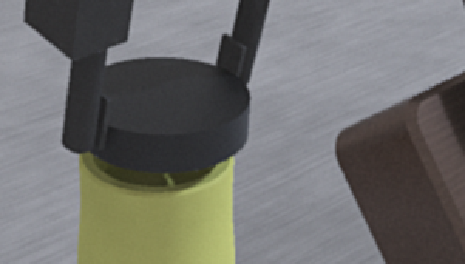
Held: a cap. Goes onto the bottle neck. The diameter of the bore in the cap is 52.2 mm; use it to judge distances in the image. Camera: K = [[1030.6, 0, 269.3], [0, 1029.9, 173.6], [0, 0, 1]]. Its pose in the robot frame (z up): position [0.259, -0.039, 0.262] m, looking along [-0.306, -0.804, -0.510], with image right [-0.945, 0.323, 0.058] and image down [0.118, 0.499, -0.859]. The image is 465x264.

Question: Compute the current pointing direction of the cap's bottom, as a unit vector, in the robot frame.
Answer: [0.00, 0.00, -1.00]

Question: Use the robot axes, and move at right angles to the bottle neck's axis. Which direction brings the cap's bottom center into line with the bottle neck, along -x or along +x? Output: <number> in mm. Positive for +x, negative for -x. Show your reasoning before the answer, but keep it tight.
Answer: Move right ≈ -2.2 mm, along [-0.97, 0.24, 0.00]
Move to the far side ≈ -0.9 mm, along [-0.24, -0.97, 0.00]
x: -2.2 × -0.97 + -0.9 × -0.24 = 2.4 mm
Answer: 2.4

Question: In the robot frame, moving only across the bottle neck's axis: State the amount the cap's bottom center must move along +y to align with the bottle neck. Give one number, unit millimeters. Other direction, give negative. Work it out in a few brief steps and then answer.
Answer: Move right ≈ -2.2 mm, along [-0.97, 0.24, 0.00]
Move to the far side ≈ -0.9 mm, along [-0.24, -0.97, 0.00]
y: -2.2 × 0.24 + -0.9 × -0.97 = 0.3 mm
Answer: 0.3

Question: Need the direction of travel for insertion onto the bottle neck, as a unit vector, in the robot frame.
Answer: [0.00, 0.00, -1.00]
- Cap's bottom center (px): (163, 130)
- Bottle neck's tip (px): (156, 153)
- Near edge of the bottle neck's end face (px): (156, 192)
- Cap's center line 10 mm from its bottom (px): (163, 102)
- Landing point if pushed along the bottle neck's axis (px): (163, 152)
